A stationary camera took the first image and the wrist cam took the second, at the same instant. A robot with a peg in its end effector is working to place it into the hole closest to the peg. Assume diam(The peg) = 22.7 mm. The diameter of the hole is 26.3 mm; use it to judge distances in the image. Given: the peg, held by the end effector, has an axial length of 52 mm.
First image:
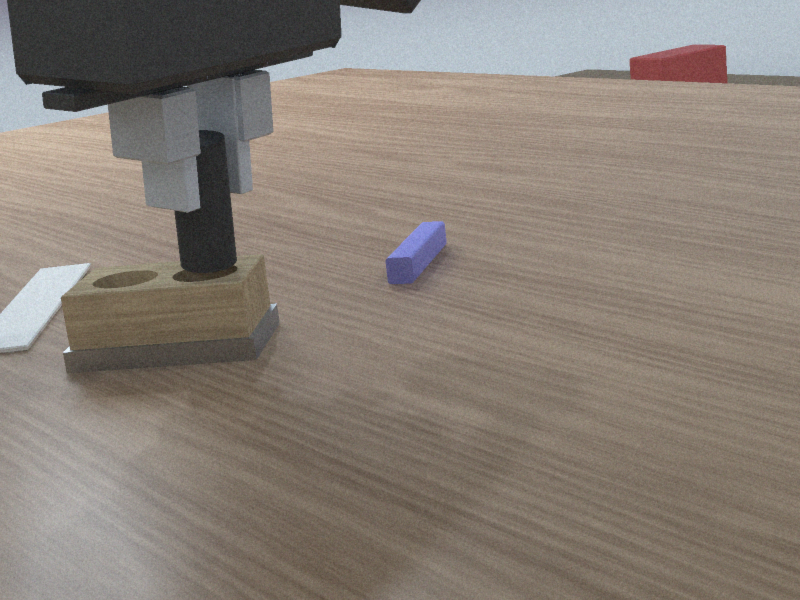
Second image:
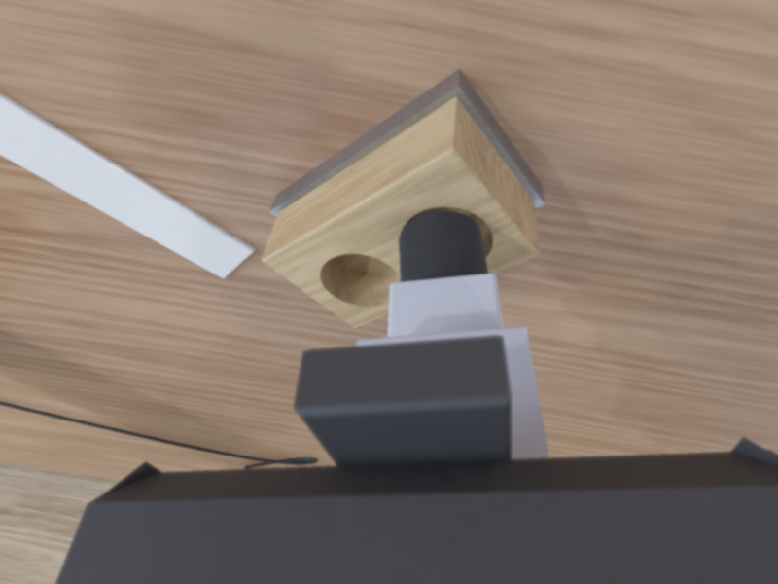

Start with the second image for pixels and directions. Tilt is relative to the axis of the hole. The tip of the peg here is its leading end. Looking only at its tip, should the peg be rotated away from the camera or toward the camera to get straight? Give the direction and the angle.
Away from the camera, 3°
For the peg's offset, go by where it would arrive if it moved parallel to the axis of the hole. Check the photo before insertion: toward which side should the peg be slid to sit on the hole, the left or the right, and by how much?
The right, 1.7 mm
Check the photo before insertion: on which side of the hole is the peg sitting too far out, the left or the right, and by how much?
The left, 1.7 mm
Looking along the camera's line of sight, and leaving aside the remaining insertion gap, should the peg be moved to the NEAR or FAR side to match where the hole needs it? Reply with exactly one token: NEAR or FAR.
FAR
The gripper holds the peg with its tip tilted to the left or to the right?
The tip is tilted to the left.
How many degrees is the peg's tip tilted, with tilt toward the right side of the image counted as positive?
-8°
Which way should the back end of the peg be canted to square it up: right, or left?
It should be canted left.
